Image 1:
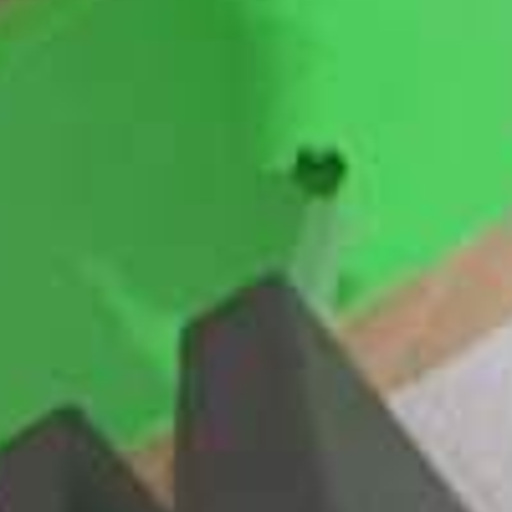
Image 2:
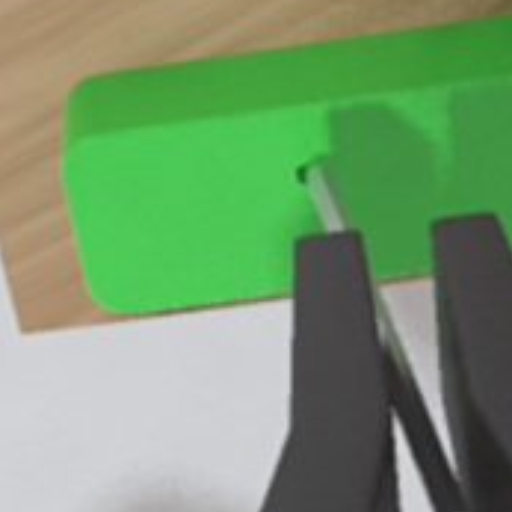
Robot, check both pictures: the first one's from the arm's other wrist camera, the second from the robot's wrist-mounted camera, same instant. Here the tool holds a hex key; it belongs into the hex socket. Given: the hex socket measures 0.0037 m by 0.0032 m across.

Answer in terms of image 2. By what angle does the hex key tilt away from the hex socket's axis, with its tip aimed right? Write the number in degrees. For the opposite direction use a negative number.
-6

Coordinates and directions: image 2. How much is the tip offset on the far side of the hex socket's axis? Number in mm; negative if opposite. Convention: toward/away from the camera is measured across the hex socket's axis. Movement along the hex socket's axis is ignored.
-1.8

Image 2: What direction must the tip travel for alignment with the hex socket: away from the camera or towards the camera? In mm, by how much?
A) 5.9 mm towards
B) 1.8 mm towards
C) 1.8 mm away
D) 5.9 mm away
C

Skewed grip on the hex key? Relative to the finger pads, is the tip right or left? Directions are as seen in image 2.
left
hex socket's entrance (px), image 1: (319, 170)
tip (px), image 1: (326, 219)
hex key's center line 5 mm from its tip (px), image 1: (316, 257)
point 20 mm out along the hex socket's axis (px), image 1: (313, 311)
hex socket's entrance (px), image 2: (310, 173)
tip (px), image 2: (318, 174)
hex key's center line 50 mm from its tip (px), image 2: (442, 489)
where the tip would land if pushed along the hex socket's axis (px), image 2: (315, 159)
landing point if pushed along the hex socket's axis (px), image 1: (326, 199)
